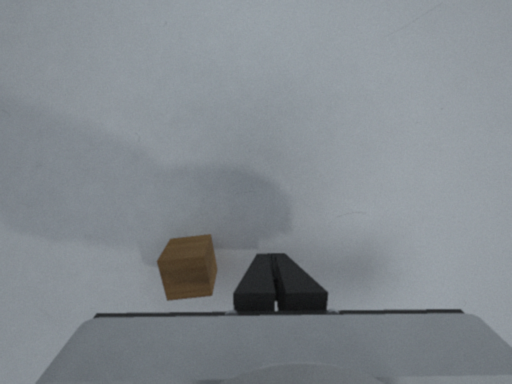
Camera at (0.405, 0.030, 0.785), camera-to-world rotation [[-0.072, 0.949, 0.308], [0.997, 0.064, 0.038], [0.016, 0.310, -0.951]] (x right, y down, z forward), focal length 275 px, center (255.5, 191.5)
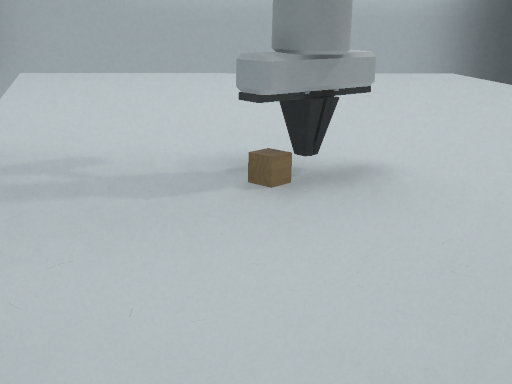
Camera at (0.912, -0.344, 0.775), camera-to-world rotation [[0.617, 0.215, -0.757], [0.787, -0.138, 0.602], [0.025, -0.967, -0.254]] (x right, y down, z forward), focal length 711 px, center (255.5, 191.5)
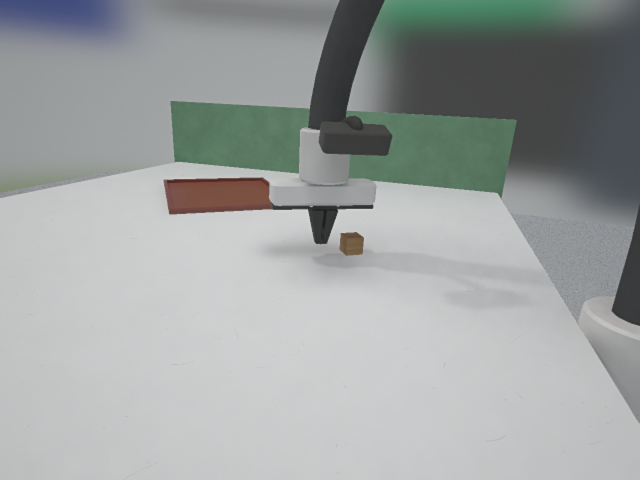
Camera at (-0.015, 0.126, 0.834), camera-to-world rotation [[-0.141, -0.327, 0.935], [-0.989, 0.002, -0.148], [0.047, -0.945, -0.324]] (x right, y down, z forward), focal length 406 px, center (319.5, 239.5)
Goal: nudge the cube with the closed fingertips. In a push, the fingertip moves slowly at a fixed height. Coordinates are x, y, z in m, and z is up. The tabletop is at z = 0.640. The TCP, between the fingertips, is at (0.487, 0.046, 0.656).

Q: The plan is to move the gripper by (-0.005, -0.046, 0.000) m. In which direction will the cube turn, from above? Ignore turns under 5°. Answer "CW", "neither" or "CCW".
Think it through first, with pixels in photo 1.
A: The push goes from (270, 262) to (183, 250).
In photo 1, it goes mostly left.
The center of mass is at (190, 265). Projected to the push's height, it's at (188, 270).
The push's line passes above the center of mass.
Pushing left, above the center of mass, turns it counterclockwise.
Answer: CCW

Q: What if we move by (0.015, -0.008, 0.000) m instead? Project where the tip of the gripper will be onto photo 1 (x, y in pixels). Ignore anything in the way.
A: (254, 285)

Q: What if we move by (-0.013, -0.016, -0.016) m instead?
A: (242, 227)

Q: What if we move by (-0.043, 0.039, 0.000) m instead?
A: (356, 192)

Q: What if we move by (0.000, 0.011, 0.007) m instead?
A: (292, 271)

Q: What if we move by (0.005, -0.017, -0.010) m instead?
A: (238, 259)
